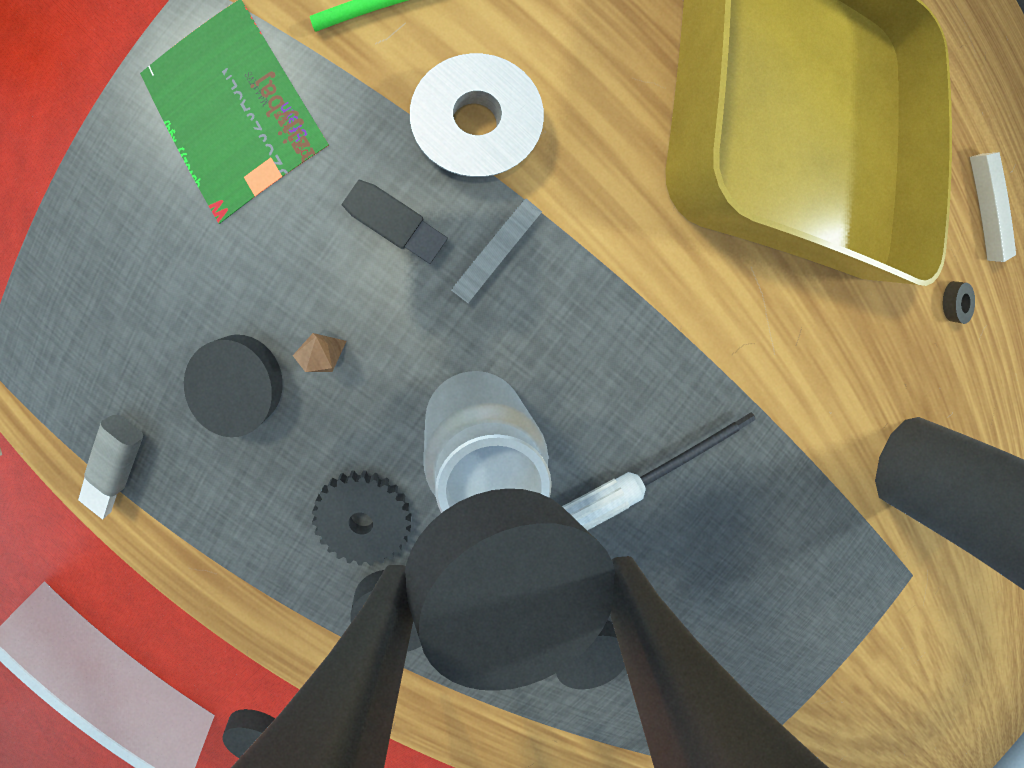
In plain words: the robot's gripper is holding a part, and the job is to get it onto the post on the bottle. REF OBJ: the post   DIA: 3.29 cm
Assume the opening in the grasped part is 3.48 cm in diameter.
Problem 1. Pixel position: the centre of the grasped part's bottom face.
(496, 572)
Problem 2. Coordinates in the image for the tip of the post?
(494, 490)
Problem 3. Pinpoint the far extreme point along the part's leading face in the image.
(513, 636)
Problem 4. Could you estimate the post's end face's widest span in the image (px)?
112 px
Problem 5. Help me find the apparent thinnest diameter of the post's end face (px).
101 px
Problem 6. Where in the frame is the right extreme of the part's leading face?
(579, 540)
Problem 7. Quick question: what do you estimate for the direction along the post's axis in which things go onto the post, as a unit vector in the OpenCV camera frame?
[-0.15, -0.22, 0.96]
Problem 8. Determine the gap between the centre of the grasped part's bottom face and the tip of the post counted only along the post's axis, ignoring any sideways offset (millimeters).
42 mm
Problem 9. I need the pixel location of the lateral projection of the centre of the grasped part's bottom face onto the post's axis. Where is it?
(517, 573)
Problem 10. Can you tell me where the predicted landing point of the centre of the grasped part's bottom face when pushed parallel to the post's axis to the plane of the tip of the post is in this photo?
(478, 489)
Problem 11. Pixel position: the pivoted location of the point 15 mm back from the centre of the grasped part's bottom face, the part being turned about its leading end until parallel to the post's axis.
(506, 617)
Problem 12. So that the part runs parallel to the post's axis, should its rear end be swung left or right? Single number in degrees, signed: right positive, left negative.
-11
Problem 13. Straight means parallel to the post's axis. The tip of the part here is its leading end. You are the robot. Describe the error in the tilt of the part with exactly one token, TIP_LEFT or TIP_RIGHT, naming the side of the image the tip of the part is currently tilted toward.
TIP_LEFT
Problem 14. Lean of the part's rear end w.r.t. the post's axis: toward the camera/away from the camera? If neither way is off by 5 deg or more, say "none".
none
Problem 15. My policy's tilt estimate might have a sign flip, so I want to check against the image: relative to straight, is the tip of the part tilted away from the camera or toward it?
The tip is tilted toward the camera.
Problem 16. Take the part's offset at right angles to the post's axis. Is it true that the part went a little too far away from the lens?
No
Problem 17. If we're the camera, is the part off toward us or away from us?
toward us
